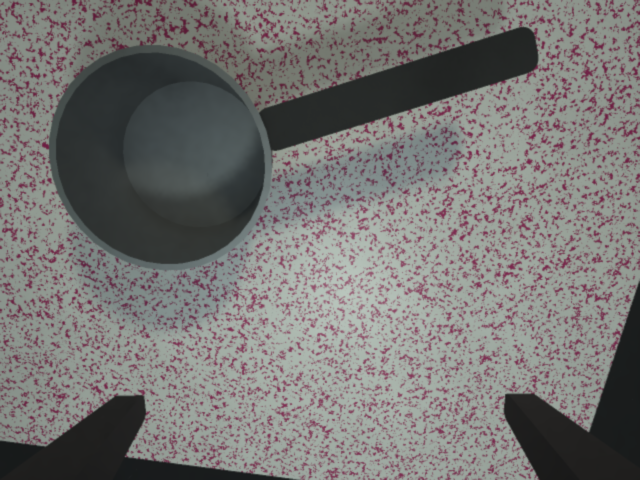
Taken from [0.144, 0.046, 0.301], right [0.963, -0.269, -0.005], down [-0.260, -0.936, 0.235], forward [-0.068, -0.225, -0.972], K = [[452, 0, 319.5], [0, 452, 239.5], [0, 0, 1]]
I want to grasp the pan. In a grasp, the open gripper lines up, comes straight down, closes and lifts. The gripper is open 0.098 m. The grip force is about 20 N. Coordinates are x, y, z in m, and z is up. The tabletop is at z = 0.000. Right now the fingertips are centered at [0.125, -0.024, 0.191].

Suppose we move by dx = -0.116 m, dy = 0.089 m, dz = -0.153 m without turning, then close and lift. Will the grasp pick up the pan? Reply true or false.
true

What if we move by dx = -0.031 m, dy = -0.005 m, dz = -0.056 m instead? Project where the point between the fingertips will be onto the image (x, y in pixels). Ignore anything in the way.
[253, 351]

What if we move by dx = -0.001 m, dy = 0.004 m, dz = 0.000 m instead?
[317, 391]

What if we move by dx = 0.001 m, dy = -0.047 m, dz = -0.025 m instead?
[363, 475]

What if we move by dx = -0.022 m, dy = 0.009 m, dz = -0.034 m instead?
[255, 338]

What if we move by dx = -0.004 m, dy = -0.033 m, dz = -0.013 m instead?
[340, 471]

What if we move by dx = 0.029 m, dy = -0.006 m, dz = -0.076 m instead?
[391, 297]

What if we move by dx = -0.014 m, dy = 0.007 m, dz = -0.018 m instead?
[274, 359]
